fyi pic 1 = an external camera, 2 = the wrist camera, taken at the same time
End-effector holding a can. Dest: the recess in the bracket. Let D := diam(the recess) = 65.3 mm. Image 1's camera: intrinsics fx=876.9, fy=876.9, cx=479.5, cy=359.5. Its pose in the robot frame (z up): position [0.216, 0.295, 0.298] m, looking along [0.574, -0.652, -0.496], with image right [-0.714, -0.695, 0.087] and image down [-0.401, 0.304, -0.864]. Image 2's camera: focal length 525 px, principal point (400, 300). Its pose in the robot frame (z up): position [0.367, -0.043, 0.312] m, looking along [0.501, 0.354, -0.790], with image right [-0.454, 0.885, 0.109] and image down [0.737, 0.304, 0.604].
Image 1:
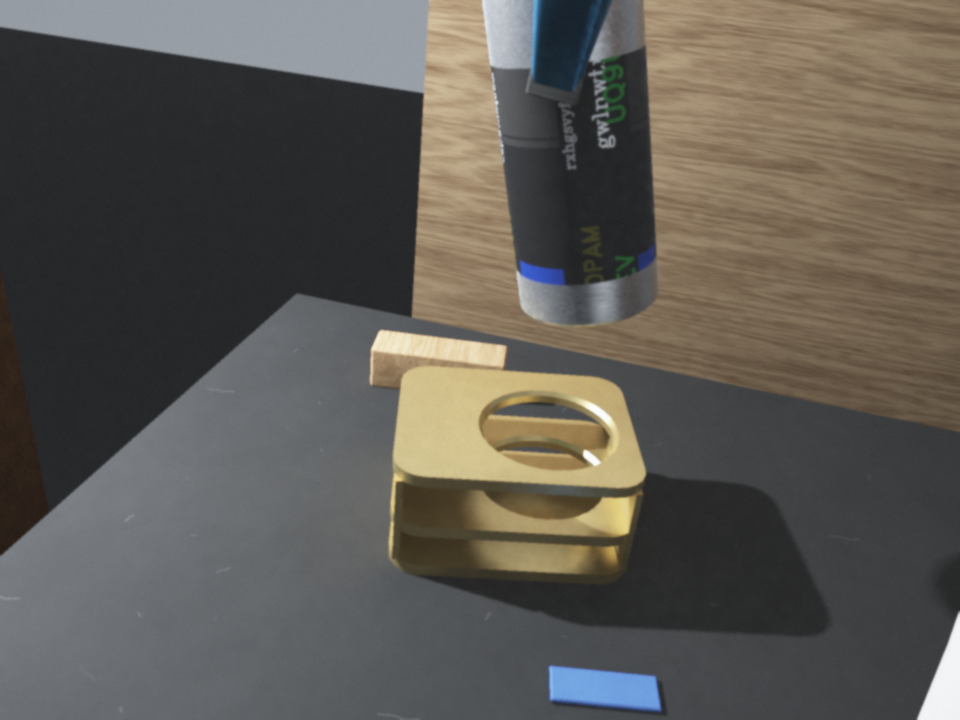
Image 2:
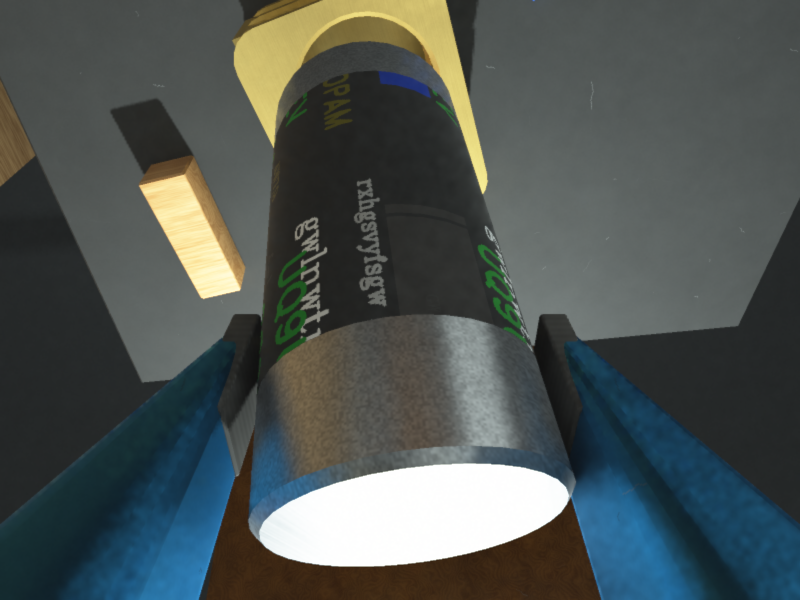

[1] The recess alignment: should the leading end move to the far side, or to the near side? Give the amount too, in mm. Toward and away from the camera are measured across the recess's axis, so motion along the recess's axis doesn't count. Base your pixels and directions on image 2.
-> Far side, 9.5 mm
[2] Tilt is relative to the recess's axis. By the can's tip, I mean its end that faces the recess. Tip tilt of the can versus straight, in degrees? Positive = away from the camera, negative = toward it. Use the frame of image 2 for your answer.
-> -13°
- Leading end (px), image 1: (589, 300)
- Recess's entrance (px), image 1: (548, 427)
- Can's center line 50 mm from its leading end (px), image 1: (579, 193)
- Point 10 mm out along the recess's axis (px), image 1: (551, 410)
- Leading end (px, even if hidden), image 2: (366, 127)
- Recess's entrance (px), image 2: (368, 95)
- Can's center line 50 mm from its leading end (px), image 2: (378, 224)
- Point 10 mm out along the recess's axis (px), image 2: (369, 101)
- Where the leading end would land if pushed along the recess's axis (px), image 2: (357, 75)
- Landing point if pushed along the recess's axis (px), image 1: (568, 426)
